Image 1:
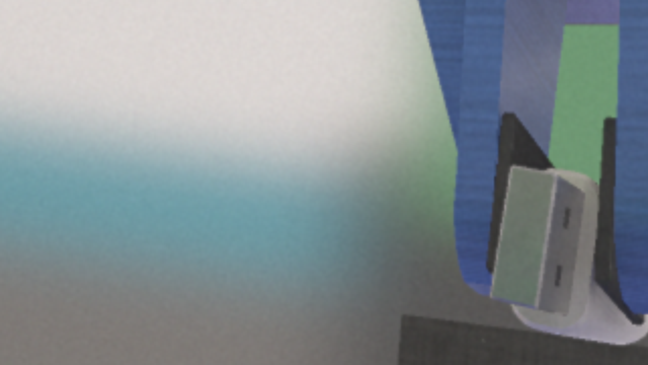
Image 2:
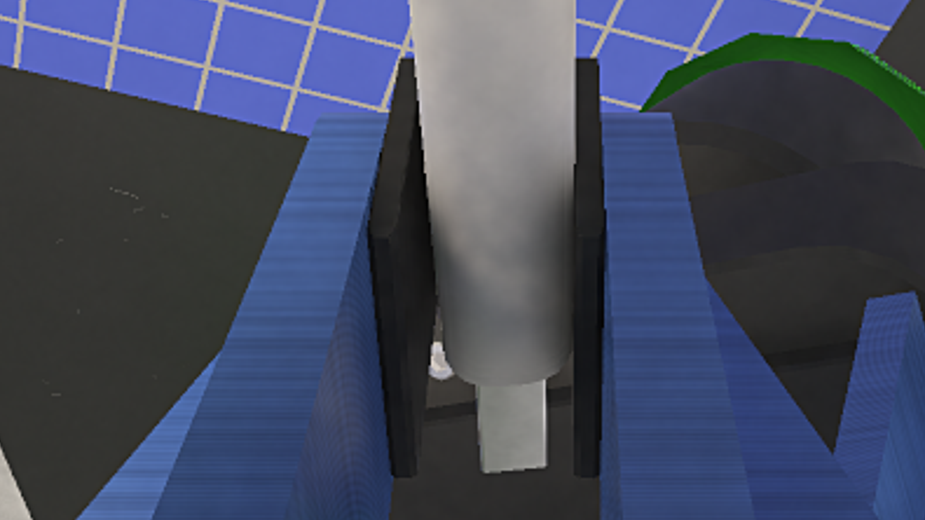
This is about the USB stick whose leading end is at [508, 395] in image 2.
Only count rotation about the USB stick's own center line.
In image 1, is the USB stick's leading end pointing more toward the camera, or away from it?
toward
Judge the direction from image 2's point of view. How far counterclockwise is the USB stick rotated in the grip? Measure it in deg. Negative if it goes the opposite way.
6
